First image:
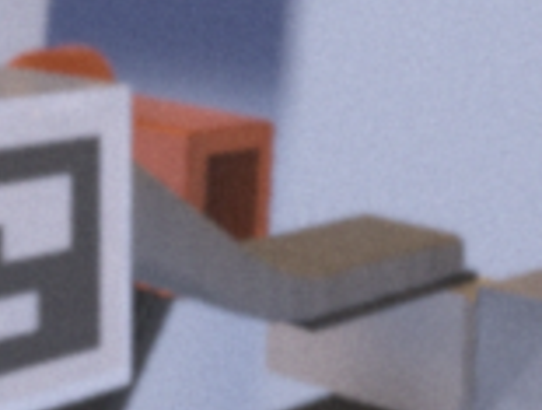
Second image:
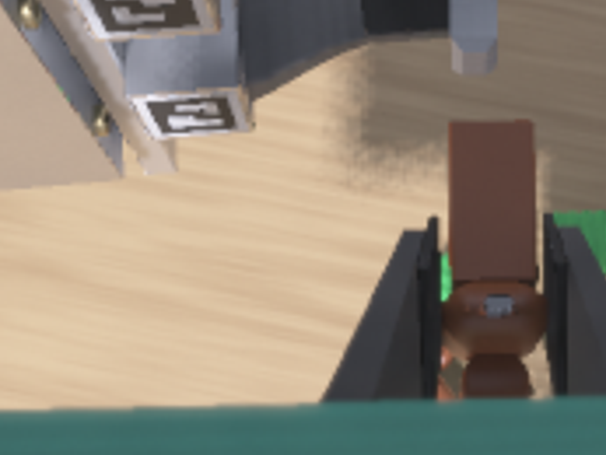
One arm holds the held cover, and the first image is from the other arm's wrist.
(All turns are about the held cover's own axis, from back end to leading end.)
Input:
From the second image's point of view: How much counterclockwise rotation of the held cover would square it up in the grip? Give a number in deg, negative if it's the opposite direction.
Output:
3
